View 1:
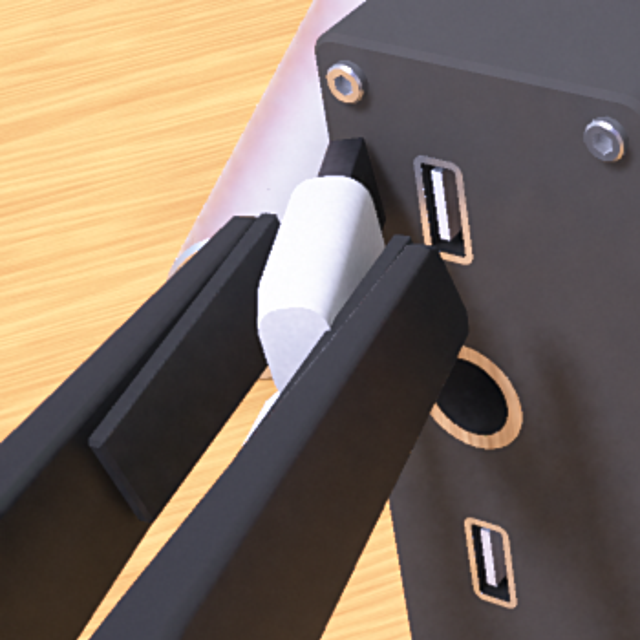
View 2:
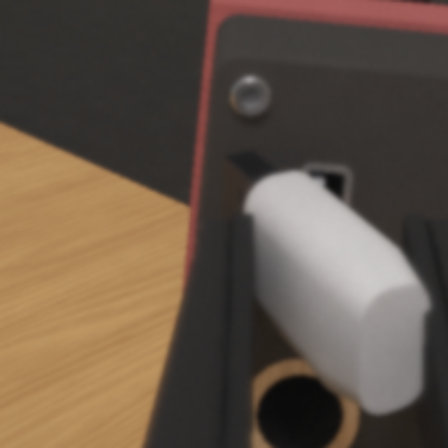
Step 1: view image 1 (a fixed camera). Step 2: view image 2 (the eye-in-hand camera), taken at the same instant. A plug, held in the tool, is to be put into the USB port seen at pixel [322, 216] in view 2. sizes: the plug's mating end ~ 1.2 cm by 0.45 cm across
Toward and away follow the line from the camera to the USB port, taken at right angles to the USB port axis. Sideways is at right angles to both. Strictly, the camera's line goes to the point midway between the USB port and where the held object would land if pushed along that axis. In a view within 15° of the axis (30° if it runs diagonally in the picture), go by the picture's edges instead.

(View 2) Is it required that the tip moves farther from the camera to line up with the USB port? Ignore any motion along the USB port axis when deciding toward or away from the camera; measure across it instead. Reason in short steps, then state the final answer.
View 2: tip at (238, 196), USB port at (322, 216)
View 1: tip at (358, 180), USB port at (443, 210)
Let g be the gap along the axis, d the offset away from view 2's camera, and s the offset to the right in view 2
s ≈ -10.8 mm
In view 2 it looks -4.4 mm out along the axis: 0.41 g + 0.91 d + 0.08 s = -4.4
In view 1 it looks 5.3 mm out along the axis: 0.73 g + 0.39 d - 0.56 s = 5.3
Solving: g = 1.4 mm, d = -4.5 mm
=> yes
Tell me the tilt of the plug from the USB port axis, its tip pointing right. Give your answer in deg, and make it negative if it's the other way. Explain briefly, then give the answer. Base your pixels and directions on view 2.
Tip at (238, 196)
30 mm back along its center line: (355, 310)
If it were straight, that would be at (236, 315)
The difference has a component of 119.6 px right
At about 9.63 px/mm, that's 119.6 / 9.63 = 12.4 mm
Its rear end leans asin(12.4 / 30) = 24° that way, so its tip points left
=> -24
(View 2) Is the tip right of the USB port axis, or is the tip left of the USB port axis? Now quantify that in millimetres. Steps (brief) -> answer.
Tip at (238, 196), USB port at (322, 216)
Gap along the axis ≈ 1.2 mm
Pushed straight in, it lands at (238, 192)
Its miss has a component of 81.3 px left
Scale that way ≈ 7.51 px/mm
Offset = 81.3 / 7.51 = 10.8 mm
=> 10.8 mm left
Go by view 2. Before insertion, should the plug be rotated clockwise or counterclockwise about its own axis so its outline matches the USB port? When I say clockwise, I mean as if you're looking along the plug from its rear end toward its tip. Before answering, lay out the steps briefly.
Across its tip, its midline runs from (222, 199) to (253, 192)
Matched to the USB port, that would run from (222, 197) to (253, 194)
So it's rolled about 6° counterclockwise
=> clockwise
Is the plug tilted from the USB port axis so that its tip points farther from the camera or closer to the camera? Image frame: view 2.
closer
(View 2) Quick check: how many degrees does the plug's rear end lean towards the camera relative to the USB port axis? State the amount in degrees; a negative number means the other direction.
-5
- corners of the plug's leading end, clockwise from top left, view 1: (328, 140), (364, 135), (387, 219), (352, 223)
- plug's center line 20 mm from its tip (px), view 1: (329, 269)
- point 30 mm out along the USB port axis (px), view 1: (300, 340)
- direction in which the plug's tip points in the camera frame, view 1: [0.10, -0.60, 0.79]
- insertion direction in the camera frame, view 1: [0.50, -0.55, 0.66]
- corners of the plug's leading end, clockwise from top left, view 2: (222, 155), (254, 149), (253, 235), (222, 242)
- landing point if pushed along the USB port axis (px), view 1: (363, 175)
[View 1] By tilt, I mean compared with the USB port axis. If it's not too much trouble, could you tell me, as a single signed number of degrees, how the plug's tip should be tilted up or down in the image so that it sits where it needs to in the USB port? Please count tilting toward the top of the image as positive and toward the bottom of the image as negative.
-17°
